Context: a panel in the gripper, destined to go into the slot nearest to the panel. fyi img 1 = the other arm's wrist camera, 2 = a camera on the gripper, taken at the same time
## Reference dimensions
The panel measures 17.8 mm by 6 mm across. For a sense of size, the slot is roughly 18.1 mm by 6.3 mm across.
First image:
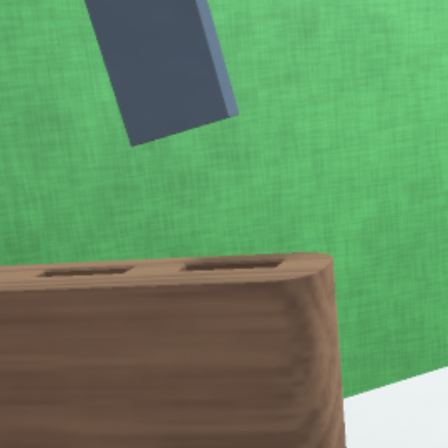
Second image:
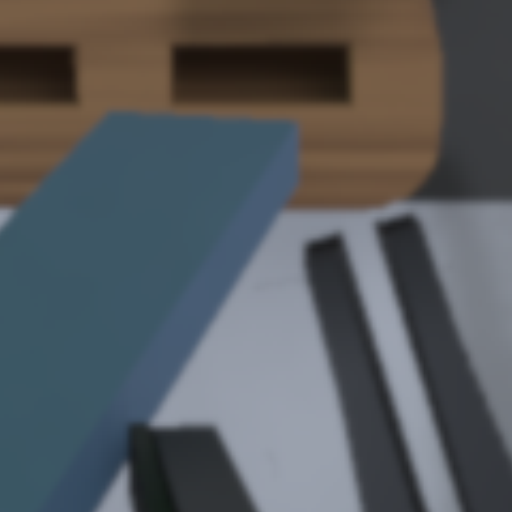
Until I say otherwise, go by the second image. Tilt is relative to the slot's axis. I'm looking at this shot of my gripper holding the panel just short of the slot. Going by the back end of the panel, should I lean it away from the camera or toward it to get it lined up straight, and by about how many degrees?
Toward the camera, 2°

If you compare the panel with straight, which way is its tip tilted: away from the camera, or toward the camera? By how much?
Toward the camera, 2 degrees

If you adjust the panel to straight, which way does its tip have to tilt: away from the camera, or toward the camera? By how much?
Away from the camera, 2 degrees

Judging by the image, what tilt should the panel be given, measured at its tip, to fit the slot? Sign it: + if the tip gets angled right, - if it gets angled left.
-11°

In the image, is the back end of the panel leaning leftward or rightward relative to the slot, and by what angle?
Leftward, 11°

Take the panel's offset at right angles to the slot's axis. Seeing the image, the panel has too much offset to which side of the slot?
The left

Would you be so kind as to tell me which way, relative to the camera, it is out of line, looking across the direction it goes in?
Away from the camera
